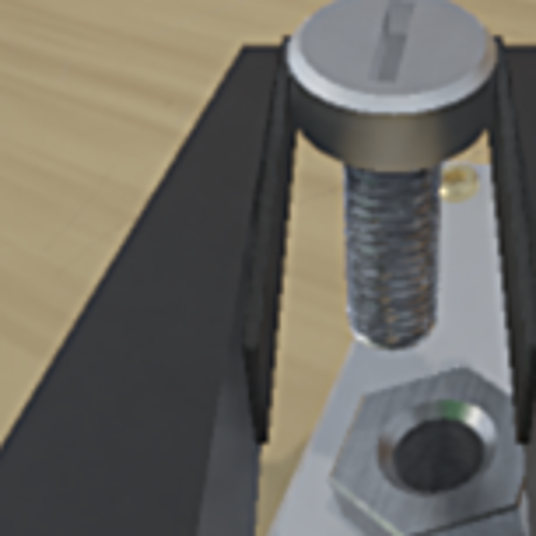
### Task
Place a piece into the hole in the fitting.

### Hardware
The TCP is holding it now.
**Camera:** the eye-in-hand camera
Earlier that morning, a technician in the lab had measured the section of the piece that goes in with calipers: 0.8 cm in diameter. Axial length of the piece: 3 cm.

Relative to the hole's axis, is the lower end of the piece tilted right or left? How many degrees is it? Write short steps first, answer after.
Lower end at (392, 320)
30 mm back along its center line: (392, 41)
If it were straight, that would be at (315, 48)
The difference has a component of 75.5 px right
At about 13.73 px/mm, that's 75.5 / 13.73 = 5.5 mm
Its upper end leans asin(5.5 / 30) = 11° that way, so its lower end points left
=> 11° left
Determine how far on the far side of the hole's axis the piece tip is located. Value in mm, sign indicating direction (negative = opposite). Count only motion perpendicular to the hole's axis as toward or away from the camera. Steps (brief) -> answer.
Lower end at (392, 320), hole at (436, 447)
Gap along the axis ≈ 12.5 mm
Pushed straight in, it lands at (417, 404)
Its miss has a component of 46.0 px farther from the camera
Scale that way ≈ 8.31 px/mm
Offset = 46.0 / 8.31 = 5.5 mm
=> 5.5
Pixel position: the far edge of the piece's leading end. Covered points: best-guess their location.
(384, 289)
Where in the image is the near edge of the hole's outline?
(447, 483)
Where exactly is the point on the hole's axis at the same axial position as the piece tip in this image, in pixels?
(412, 363)
